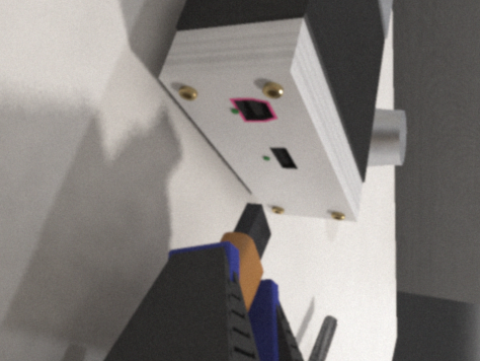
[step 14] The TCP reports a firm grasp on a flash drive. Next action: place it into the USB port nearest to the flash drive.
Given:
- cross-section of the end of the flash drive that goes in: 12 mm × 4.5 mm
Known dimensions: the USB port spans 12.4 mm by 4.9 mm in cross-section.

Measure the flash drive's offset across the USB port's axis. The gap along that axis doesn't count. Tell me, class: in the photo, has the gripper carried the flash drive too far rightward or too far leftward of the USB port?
It has carried it too far leftward.

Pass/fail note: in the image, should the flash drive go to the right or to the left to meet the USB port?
To the right

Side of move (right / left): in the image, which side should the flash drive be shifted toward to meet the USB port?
Right

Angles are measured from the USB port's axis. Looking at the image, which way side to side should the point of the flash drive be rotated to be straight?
Left

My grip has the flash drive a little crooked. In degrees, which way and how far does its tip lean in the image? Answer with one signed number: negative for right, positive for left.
-8°

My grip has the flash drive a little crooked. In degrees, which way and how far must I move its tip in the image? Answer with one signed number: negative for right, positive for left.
8°

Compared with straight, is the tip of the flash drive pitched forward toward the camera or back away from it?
The tip is pitched back away from the camera.

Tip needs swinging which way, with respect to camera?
Toward the camera.

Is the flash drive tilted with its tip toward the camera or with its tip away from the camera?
It's tilted 20° with its tip away from the camera.

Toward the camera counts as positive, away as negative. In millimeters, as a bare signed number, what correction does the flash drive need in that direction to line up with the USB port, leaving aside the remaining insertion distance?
3.1

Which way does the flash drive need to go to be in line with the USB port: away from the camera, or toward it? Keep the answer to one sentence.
It needs to go toward the camera.
